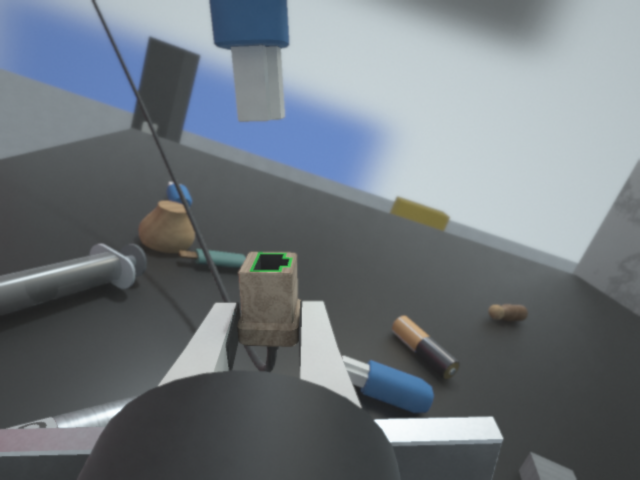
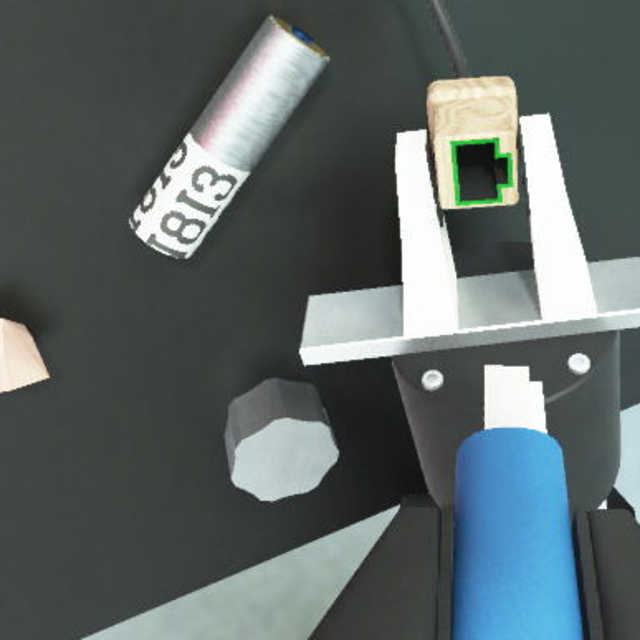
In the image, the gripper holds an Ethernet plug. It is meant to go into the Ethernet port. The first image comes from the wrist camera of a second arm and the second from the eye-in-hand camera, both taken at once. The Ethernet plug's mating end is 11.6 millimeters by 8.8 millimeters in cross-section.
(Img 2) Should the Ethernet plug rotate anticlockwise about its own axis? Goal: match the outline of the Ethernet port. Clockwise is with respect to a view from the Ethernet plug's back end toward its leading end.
Yes

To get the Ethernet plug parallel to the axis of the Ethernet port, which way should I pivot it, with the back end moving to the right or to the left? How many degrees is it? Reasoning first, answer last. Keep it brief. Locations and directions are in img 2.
Leading end at [505, 392]
30 mm back along its center line: [512, 565]
If it were straight, that would be at [521, 565]
The difference has a component of 8.5 px to the left
At about 7.98 px/mm, that's 8.5 / 7.98 = 1.1 mm
Its back end leans asin(1.1 / 30) = 2° that way, so its leading end points to the right
Answer: 2 deg right

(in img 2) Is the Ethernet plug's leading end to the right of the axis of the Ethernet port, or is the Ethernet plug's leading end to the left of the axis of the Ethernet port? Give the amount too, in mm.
1.7 mm right

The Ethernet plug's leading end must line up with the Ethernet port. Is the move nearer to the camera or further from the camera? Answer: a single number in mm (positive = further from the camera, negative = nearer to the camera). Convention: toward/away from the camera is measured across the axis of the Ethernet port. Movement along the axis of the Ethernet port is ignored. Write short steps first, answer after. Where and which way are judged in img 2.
Img 2: leading end at [505, 392], Ethernet port at [476, 172]
Img 1: leading end at [259, 119], Ethernet port at [269, 262]
Let g be the gap along the axis, d the offset away from img 2's camera, and s the offset to the right in img 2
s ≈ 1.7 mm
In img 2 it looks 34.4 mm out along the axis: 0.5 g + 0.87 d - 0.01 s = 34.4
In img 1 it looks 32.4 mm out along the axis: 0.92 g - 0.39 d - 0.06 s = 32.4
Solving: g = 41.9 mm, d = 15.5 mm
Answer: -15.5
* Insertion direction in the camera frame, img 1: [0.00, 0.94, 0.35]
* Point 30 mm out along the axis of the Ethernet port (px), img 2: [484, 267]
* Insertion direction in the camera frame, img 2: [-0.03, -0.55, 0.84]
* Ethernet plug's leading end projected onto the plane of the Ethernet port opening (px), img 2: [491, 239]
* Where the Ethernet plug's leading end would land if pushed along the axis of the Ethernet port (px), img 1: [267, 285]
